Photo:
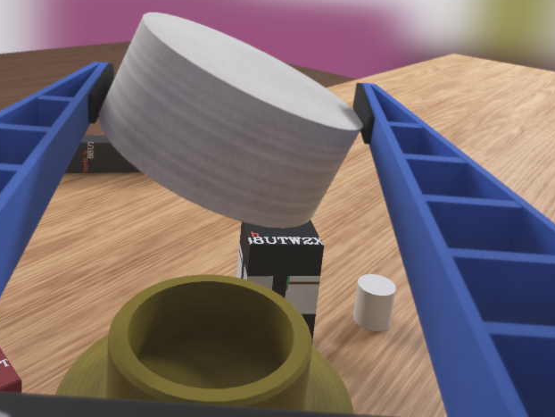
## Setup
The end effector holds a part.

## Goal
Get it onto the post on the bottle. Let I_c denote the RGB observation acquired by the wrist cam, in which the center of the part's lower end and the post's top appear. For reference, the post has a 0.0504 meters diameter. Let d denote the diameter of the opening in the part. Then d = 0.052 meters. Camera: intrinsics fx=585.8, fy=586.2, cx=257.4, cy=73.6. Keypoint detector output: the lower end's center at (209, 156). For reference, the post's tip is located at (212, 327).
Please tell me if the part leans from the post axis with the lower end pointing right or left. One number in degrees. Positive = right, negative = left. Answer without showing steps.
-21
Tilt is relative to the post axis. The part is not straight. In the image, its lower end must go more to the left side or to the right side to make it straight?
right
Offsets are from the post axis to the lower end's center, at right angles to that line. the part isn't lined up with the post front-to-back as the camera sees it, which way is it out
back, away from the camera
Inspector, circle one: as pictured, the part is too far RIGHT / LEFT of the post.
Left
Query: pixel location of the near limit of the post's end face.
(207, 401)
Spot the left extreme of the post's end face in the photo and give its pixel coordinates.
(114, 322)
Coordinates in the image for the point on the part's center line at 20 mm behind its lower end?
(246, 85)
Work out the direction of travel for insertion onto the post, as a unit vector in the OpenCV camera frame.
[-0.09, 0.97, 0.21]
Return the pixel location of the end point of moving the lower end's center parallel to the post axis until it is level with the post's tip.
(198, 312)
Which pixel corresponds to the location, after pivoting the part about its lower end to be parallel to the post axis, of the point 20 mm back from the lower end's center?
(215, 76)
